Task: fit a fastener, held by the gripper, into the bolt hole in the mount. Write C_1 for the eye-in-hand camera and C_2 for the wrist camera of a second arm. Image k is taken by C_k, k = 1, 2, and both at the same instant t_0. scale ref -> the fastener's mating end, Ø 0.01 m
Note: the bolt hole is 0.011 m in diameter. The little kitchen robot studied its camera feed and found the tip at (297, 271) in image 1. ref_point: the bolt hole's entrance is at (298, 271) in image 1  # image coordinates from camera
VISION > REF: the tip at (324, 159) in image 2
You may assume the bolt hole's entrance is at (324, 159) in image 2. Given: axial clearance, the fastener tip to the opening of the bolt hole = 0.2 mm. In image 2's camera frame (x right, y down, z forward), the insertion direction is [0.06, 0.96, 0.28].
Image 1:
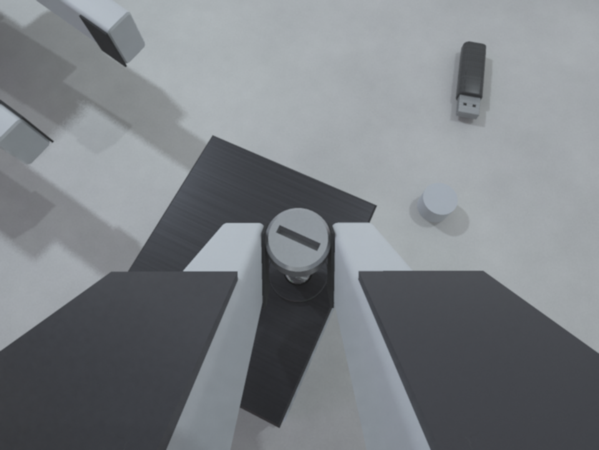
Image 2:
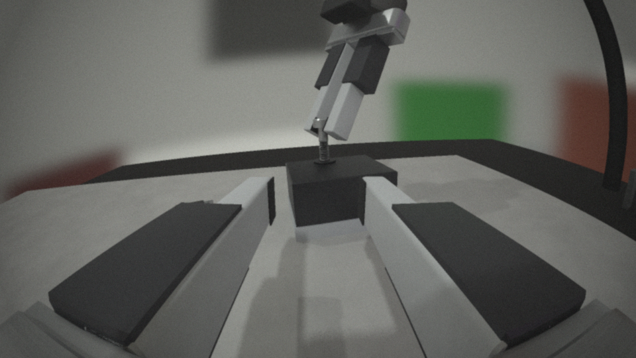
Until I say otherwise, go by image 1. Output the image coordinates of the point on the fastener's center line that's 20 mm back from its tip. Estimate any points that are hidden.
(298, 257)
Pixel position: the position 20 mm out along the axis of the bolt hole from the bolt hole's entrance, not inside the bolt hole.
(298, 258)
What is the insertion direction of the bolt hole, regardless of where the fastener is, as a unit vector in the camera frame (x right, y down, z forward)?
[-0.01, 0.34, 0.94]
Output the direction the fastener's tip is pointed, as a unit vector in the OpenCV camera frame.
[-0.01, 0.34, 0.94]
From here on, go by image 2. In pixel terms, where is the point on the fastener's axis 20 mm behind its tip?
(323, 140)
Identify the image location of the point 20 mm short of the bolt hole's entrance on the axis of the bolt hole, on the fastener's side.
(323, 140)
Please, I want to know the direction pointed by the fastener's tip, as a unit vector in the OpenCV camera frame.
[0.06, 0.96, 0.28]
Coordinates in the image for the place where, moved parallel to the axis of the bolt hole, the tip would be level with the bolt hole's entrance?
(324, 159)
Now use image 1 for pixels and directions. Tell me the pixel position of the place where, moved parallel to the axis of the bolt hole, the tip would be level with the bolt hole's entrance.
(297, 271)
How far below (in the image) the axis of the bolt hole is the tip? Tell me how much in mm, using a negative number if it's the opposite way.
0
